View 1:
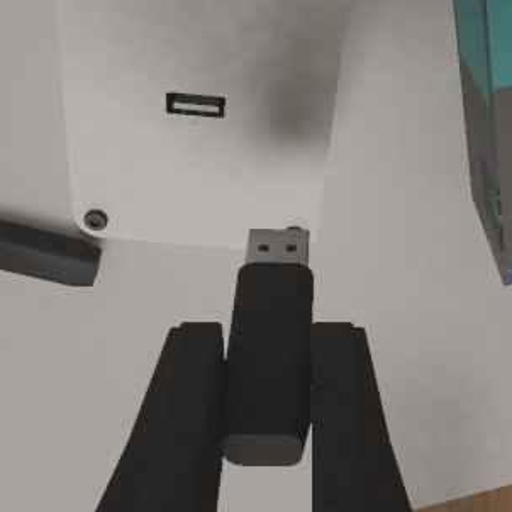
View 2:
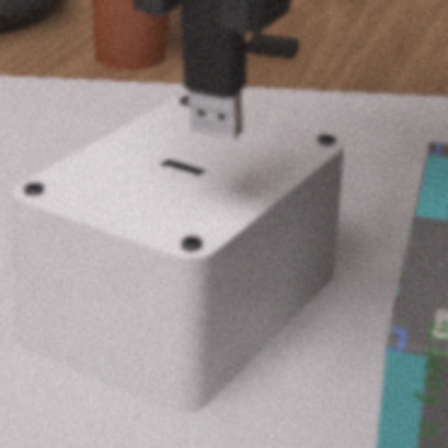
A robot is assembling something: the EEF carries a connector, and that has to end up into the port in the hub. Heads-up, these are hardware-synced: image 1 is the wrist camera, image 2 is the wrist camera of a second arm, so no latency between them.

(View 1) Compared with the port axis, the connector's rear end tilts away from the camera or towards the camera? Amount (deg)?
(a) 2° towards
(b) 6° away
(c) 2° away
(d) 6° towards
b

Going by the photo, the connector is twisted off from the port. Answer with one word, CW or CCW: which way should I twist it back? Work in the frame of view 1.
CW

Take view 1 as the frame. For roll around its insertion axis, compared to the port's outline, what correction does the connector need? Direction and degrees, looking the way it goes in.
Clockwise 6°

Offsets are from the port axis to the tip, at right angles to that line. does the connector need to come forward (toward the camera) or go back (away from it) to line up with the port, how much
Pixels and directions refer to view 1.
forward, 14.5 mm

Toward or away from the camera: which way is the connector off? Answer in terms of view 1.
Away from the camera

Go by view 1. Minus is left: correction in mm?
-21.6 mm

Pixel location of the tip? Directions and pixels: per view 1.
(279, 236)

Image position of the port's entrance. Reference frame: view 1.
(195, 105)

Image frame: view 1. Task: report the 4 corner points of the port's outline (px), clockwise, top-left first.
(166, 91), (225, 97), (224, 118), (166, 113)

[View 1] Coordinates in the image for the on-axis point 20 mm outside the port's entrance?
(181, 150)

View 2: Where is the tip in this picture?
(216, 131)

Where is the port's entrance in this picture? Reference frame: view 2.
(182, 167)

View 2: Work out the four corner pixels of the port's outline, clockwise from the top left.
(157, 164), (168, 158), (207, 170), (197, 177)

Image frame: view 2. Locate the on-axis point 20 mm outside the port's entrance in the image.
(185, 97)

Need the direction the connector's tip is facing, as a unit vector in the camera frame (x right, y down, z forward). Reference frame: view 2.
[-0.01, 0.93, 0.37]

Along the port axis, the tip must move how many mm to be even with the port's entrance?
22.1 mm

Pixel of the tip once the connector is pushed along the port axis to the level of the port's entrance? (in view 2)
(212, 214)

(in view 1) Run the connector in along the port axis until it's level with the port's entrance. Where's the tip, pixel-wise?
(283, 179)

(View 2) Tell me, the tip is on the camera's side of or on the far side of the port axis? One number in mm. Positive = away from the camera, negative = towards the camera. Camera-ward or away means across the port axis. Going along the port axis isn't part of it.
-24.8
